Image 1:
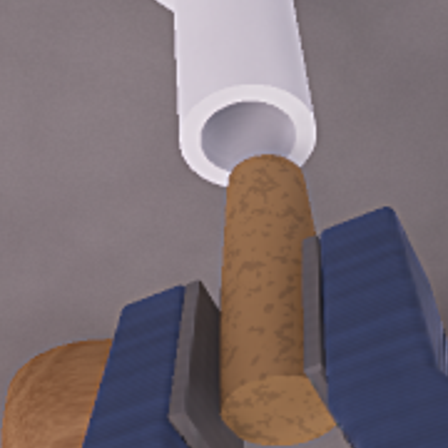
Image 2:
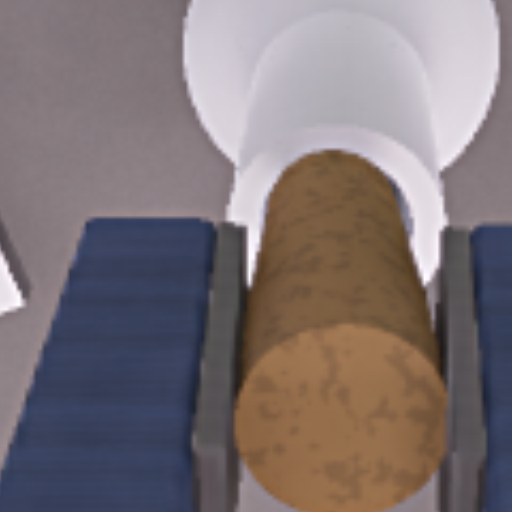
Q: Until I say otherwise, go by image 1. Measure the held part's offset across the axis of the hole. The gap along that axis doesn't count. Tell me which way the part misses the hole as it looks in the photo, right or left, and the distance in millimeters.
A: Right, 1.7 millimeters
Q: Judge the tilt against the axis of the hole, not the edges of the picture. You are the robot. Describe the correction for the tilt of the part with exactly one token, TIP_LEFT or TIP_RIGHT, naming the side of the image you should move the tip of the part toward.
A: TIP_LEFT
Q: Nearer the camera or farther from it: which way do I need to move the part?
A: Nearer the camera.
